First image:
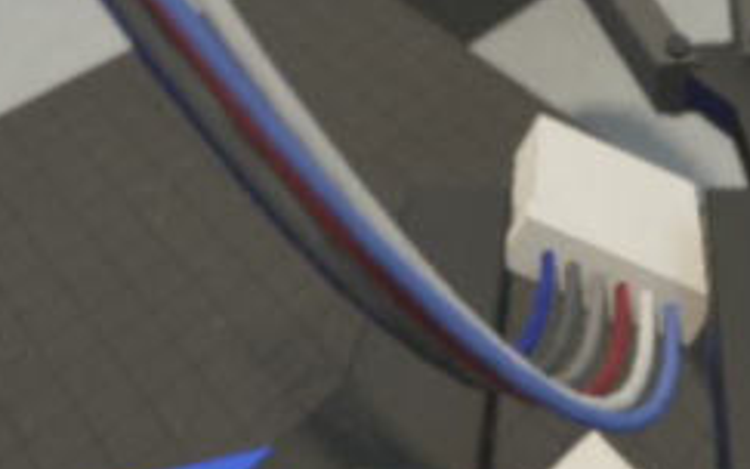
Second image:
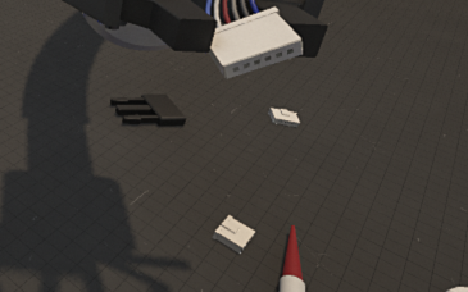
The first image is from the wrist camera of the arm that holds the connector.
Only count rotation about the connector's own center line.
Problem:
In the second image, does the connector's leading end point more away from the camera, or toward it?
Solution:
Toward
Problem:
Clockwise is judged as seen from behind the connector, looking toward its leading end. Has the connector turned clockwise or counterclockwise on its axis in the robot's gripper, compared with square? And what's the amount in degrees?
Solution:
Clockwise, 28.0°
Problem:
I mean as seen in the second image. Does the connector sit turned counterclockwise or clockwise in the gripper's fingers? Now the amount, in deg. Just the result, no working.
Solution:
Counterclockwise, 28.0°
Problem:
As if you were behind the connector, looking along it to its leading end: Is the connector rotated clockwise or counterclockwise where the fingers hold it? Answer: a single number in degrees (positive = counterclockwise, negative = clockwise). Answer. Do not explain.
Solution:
-28.0
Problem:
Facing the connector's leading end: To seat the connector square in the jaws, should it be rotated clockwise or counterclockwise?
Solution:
Clockwise
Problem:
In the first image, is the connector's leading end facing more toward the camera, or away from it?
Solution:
Away
